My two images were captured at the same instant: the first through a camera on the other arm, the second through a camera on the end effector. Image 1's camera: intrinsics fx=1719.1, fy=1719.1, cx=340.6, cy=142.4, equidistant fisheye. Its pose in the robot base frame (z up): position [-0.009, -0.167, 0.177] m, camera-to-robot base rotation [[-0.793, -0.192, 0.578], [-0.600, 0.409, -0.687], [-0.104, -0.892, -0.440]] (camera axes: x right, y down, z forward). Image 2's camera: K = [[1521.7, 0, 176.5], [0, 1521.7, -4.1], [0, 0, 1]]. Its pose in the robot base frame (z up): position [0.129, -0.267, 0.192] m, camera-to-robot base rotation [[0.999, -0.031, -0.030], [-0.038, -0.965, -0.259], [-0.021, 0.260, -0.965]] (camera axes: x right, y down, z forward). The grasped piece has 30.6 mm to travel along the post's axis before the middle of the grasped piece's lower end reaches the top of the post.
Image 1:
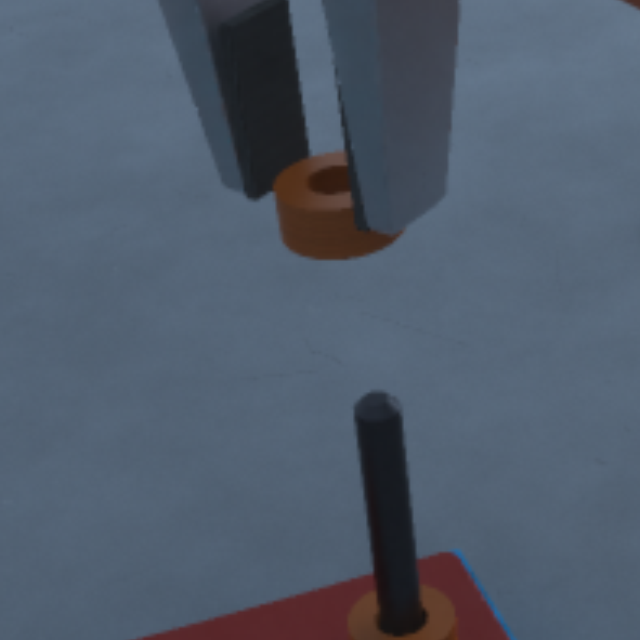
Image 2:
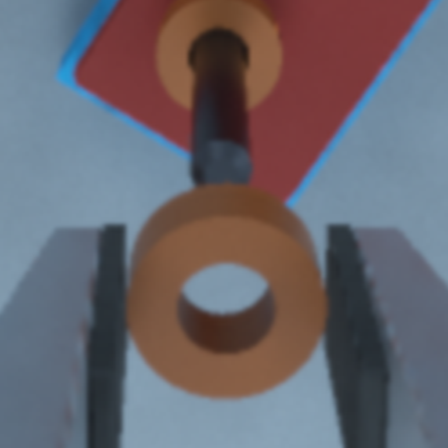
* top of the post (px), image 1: (376, 398)
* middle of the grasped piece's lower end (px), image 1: (344, 229)
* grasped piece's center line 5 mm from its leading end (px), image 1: (339, 198)
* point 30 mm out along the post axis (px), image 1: (356, 225)
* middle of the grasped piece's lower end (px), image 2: (223, 270)
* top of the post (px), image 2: (220, 175)
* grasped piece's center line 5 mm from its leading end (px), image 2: (225, 294)
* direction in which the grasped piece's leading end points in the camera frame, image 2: [0.00, -0.26, 0.97]
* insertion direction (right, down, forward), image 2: [0.02, -0.26, 0.97]
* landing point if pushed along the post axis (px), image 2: (221, 153)
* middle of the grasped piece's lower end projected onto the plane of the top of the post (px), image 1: (365, 406)
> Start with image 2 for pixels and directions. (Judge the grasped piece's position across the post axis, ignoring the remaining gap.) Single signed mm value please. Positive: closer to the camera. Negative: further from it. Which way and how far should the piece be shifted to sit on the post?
-2.6
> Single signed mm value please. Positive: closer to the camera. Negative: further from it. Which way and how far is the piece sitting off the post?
2.6
